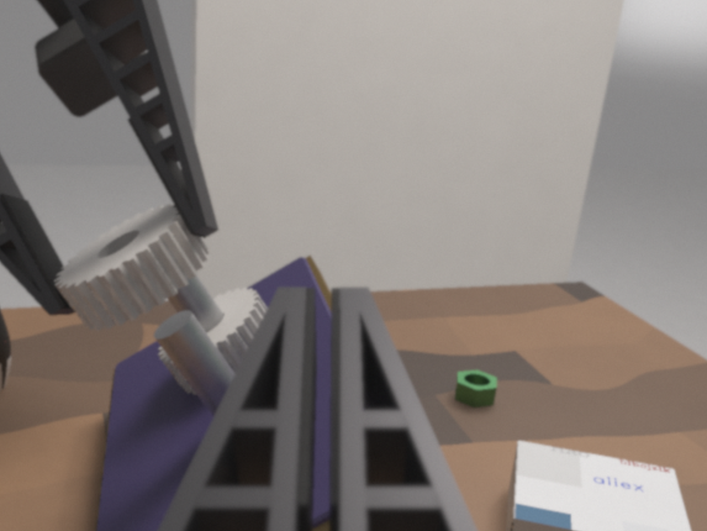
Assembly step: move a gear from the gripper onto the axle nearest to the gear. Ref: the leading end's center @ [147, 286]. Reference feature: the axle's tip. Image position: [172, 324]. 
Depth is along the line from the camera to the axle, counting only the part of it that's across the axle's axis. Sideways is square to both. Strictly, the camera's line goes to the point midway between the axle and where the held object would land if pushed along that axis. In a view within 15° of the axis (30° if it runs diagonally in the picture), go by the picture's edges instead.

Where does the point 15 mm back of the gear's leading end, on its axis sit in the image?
[118, 244]

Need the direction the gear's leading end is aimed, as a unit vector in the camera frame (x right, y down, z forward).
[0.44, 0.78, 0.45]

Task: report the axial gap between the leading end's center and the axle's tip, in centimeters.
1.34 cm

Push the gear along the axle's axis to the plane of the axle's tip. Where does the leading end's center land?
[171, 320]

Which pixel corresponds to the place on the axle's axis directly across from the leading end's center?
[147, 289]

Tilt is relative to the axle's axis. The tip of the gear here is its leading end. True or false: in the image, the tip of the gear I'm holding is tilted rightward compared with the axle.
False

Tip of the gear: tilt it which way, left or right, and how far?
2° to the right

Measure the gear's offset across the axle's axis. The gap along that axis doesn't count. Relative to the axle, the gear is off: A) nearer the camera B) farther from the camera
B

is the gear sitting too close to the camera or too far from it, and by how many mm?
too far from the camera, 3.4 mm
